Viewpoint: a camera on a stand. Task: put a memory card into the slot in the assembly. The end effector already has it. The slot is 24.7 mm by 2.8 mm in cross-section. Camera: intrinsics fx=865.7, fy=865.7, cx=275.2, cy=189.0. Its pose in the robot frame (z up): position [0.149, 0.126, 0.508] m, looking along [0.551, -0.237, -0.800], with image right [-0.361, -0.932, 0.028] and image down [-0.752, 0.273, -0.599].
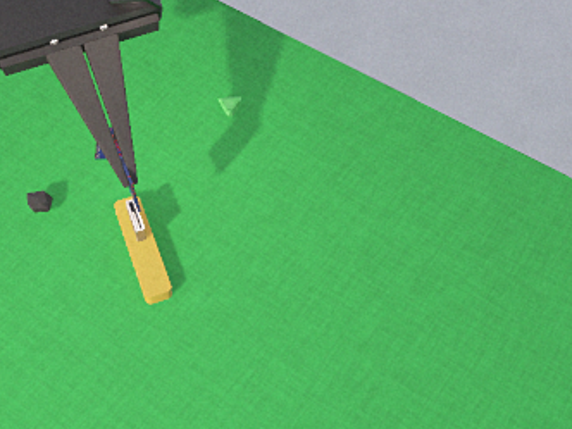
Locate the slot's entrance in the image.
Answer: [135, 214]
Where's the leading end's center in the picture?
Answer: [134, 199]
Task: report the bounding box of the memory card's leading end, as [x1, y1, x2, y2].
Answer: [128, 186, 141, 212]
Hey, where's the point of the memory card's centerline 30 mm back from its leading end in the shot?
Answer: [127, 172]
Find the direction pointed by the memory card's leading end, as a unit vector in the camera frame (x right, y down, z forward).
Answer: [0.04, 0.60, 0.80]
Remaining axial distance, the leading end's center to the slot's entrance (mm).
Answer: 27.8 mm
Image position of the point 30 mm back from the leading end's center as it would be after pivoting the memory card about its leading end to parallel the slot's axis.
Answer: [130, 172]
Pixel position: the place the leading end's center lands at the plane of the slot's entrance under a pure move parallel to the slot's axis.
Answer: [138, 222]
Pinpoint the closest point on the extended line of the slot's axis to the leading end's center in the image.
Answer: [131, 192]
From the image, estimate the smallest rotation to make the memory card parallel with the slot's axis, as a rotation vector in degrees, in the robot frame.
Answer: [3, -1, 0]
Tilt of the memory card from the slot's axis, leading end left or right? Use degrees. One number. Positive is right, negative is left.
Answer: 3.6
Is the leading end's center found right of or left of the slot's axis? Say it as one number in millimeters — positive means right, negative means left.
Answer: 1.6
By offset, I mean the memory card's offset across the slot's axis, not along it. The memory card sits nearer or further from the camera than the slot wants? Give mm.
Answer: Nearer, 7.0 mm.
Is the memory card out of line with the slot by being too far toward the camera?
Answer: Yes
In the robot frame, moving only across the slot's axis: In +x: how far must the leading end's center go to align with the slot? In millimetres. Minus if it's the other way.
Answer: 7.1
